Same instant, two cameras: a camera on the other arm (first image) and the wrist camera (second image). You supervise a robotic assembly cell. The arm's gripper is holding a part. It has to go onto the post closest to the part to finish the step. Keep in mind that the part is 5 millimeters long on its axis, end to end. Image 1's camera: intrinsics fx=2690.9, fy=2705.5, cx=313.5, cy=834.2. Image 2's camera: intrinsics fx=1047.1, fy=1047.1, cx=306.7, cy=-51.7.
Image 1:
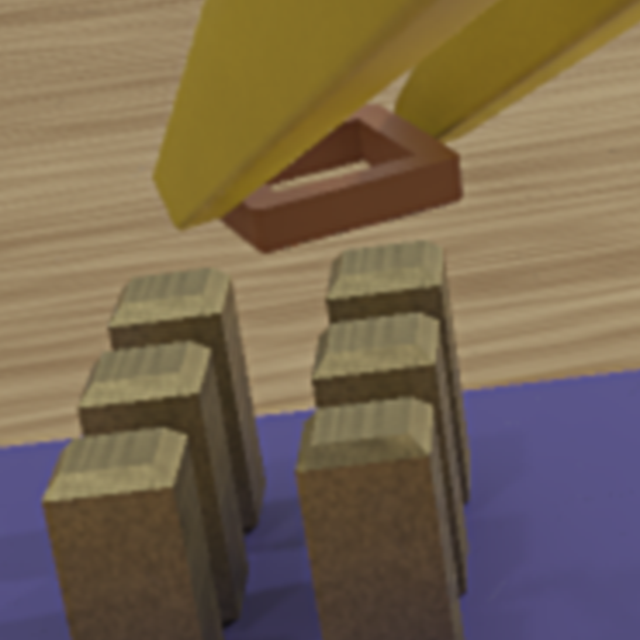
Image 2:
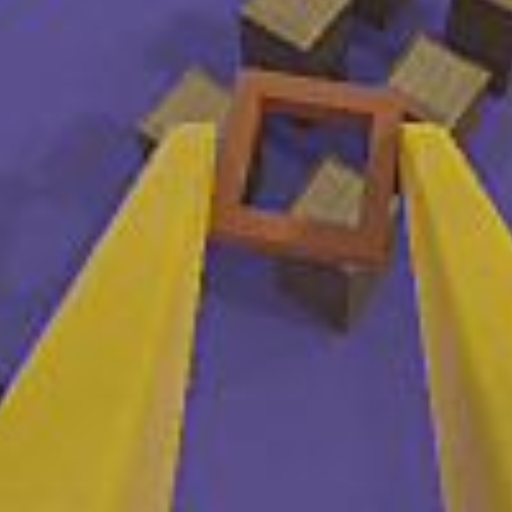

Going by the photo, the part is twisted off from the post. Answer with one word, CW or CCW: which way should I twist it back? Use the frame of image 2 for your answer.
CW
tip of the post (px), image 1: x=362, y=420
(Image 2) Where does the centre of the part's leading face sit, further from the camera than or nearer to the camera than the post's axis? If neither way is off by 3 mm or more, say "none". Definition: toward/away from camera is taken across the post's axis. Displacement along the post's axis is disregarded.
nearer
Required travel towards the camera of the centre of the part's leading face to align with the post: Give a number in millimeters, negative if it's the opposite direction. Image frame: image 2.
-8.0
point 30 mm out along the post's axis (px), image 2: x=345, y=106
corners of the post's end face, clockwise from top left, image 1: x=317, y=408, x=411, y=397, x=408, y=433, x=311, y=444
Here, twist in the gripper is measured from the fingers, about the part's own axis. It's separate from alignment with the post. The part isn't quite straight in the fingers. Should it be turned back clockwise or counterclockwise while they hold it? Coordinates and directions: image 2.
It should be turned back counterclockwise, 10 degrees.
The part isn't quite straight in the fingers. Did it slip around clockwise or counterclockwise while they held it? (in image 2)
It slipped around clockwise, 10 degrees.
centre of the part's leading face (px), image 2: x=306, y=172
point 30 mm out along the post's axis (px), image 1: x=320, y=143
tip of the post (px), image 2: x=338, y=203
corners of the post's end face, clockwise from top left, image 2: x=329, y=160, x=385, y=196, x=348, y=250, x=290, y=211
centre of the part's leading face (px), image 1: x=323, y=198
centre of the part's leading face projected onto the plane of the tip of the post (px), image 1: x=362, y=453
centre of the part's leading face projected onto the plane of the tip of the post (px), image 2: x=305, y=253
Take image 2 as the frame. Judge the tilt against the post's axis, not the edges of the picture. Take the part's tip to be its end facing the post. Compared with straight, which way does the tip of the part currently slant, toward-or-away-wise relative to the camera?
Away from the camera
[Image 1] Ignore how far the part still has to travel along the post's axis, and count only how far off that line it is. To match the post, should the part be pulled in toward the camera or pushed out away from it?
Pushed out
